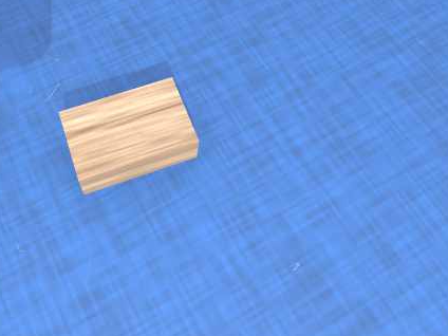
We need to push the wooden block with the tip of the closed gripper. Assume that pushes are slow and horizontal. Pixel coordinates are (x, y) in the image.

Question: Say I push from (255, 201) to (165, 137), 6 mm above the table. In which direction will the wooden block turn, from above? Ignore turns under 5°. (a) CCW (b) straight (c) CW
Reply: a
